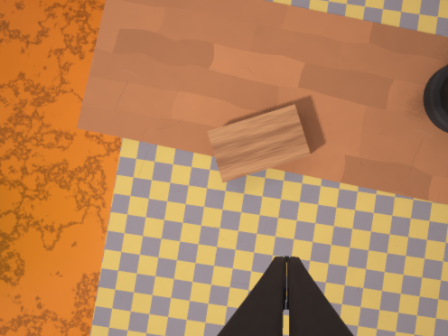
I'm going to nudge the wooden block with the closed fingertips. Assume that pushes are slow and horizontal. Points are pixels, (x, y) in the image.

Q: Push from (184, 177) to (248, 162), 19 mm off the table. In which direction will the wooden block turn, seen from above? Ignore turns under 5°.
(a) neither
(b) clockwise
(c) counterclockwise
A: c
